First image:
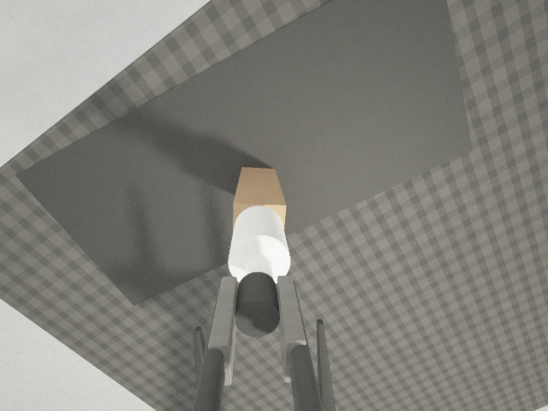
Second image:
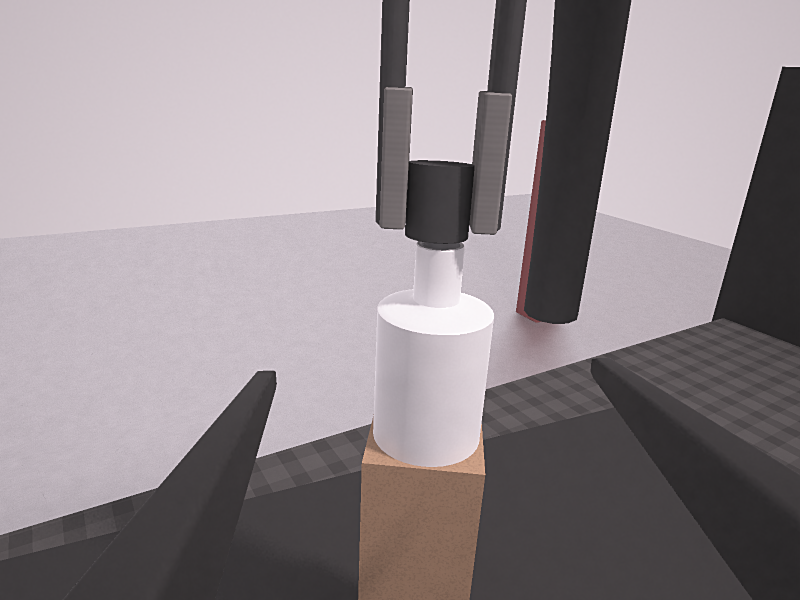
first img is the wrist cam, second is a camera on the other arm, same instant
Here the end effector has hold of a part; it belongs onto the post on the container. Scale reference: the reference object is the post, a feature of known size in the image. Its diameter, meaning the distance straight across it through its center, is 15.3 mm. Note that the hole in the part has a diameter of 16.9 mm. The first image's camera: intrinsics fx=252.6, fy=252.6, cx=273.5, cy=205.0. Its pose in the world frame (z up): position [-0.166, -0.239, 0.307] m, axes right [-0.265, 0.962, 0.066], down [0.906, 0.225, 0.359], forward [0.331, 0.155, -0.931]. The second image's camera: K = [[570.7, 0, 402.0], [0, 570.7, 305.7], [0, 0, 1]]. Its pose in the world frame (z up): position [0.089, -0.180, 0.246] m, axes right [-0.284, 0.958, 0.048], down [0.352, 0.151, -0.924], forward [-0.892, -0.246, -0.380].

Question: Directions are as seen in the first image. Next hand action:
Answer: Tilt the part's back end 3 degrees to the far side, pivoting on its leading end. Shift the part 1.5 mm right and 0.9 mm to the far side. Then push it straight on.

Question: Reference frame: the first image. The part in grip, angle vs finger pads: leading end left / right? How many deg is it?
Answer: 0 degrees
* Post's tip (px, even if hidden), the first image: [260, 286]
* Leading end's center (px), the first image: [257, 287]
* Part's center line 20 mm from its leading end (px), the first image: [257, 315]
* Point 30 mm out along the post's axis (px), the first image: [261, 333]
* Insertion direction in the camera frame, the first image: [-0.07, -0.36, 0.93]
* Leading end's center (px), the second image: [436, 236]
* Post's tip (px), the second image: [440, 244]
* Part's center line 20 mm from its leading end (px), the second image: [441, 171]
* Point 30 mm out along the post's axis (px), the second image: [448, 145]
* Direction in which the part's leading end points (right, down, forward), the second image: [-0.05, 0.94, 0.32]
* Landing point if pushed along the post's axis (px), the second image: [435, 242]
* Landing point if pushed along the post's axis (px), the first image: [257, 285]
